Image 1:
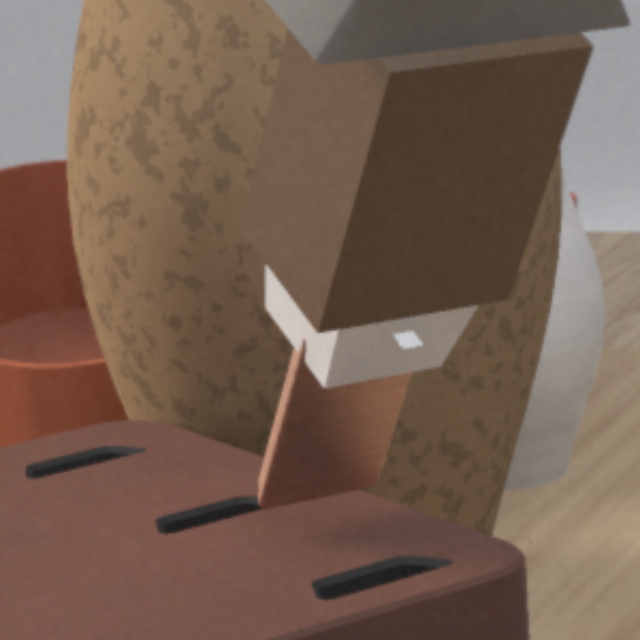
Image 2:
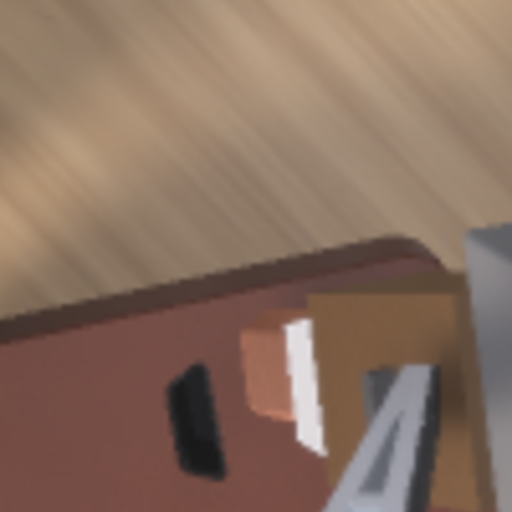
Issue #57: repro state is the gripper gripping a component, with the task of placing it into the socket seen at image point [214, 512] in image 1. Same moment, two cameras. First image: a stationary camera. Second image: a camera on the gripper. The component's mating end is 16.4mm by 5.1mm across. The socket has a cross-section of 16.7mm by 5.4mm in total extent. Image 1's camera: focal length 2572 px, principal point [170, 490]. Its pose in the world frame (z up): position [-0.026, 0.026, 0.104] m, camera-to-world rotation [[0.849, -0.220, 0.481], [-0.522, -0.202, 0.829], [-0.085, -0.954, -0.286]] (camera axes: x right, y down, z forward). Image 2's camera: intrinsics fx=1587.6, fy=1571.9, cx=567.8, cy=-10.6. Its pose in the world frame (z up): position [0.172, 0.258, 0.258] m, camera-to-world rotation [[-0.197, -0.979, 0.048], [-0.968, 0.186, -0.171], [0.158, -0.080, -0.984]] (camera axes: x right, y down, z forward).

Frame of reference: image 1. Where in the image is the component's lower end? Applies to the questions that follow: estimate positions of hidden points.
[309, 484]
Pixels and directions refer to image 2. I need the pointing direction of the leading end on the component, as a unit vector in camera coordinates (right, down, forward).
[-0.62, 0.15, 0.77]
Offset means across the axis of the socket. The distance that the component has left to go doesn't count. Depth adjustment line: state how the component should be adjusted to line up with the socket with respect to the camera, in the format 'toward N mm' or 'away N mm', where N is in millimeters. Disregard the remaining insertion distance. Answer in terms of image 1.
away 5.6 mm
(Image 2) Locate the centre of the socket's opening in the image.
[194, 424]
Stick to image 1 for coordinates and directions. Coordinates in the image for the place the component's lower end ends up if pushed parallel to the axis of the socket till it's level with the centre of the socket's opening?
[312, 518]
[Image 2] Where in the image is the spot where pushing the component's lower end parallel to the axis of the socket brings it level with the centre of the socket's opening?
[259, 362]
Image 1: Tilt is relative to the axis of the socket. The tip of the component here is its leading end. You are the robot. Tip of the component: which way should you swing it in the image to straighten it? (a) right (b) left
a
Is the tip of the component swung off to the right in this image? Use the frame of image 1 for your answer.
No.
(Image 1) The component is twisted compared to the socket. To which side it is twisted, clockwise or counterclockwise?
Clockwise
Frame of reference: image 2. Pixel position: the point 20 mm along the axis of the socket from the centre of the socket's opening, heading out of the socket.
[184, 452]
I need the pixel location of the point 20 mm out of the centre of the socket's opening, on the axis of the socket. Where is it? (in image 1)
[200, 354]
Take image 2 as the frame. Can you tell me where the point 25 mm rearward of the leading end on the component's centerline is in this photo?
[344, 372]
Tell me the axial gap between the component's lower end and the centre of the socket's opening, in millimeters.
4.2
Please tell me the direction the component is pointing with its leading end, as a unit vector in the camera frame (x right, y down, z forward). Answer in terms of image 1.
[-0.18, 0.73, 0.66]
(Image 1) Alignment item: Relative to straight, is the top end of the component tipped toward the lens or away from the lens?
The top end is tipped 26° toward the lens.
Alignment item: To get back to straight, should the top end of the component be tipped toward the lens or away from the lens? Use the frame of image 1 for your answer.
The top end should be tipped 26° away from the lens.
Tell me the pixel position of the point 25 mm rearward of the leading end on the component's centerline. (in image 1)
[356, 324]
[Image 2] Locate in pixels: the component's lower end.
[258, 366]
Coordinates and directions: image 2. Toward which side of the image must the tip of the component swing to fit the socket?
Right
